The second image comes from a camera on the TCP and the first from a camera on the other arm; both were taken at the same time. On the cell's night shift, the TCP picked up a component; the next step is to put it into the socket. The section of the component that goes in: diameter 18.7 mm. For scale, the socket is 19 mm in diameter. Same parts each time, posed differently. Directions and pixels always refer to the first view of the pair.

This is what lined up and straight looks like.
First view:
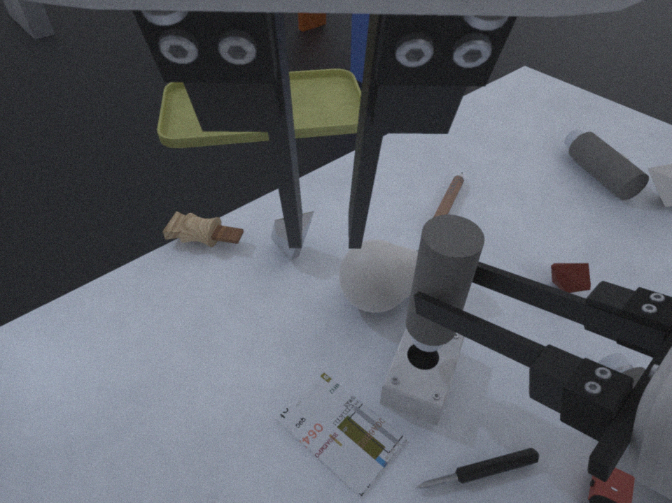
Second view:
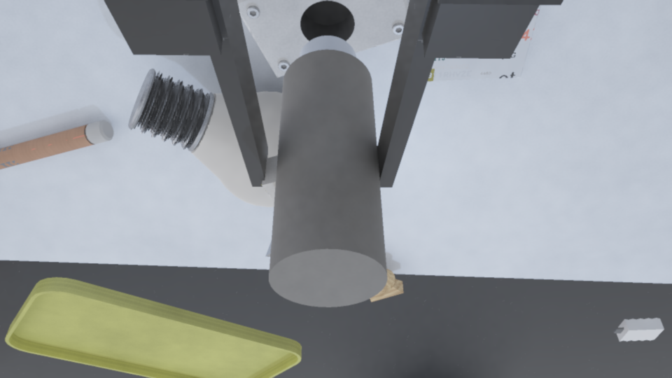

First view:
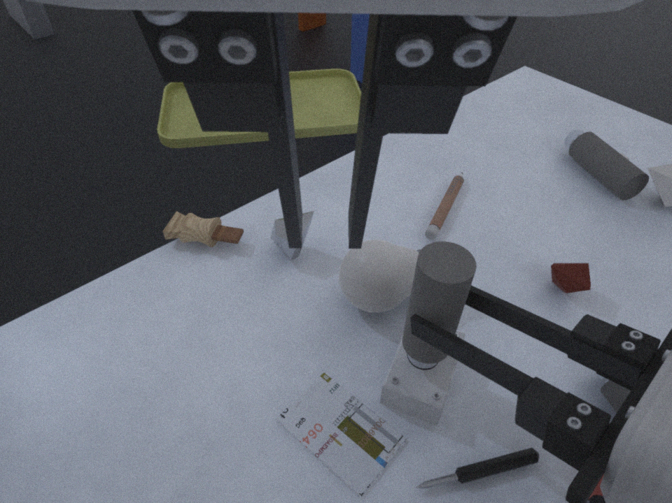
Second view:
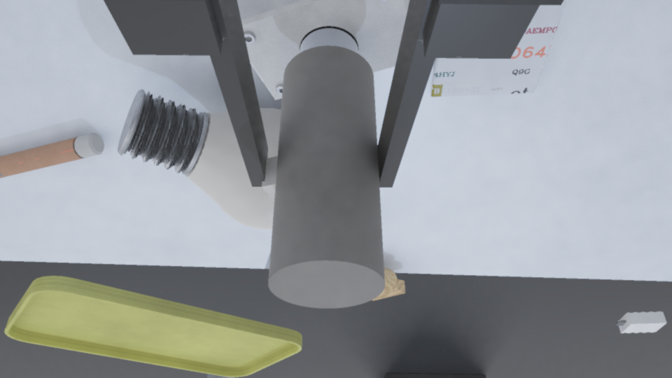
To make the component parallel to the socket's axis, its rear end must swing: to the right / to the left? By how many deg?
0°
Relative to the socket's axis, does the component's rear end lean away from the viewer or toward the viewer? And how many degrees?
0°
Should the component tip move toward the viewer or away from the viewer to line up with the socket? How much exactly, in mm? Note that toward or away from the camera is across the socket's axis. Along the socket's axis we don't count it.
toward, 0.1 mm
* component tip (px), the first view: (423, 355)
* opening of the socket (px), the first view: (423, 355)
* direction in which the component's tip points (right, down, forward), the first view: [-0.01, 0.70, 0.71]
